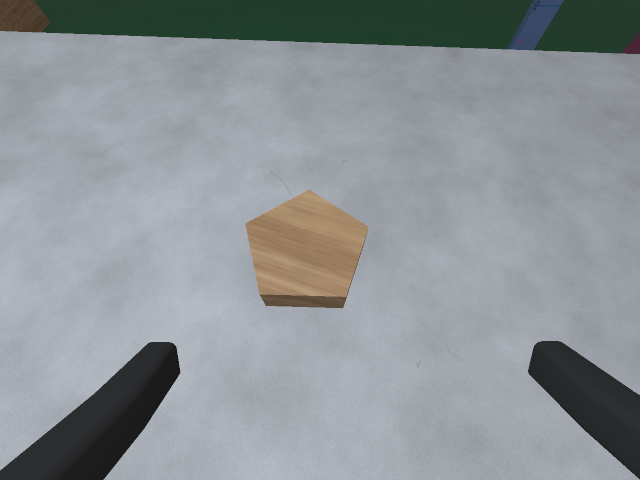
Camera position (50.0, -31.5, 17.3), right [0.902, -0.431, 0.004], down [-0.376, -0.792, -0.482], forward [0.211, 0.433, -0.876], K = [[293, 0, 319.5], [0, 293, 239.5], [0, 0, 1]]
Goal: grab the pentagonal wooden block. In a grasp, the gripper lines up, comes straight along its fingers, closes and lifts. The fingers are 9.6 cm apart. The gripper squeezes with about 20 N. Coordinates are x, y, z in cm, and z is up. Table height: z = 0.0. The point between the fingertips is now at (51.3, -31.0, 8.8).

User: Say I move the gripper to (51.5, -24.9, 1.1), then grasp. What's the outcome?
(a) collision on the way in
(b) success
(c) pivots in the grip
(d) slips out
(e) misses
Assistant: b
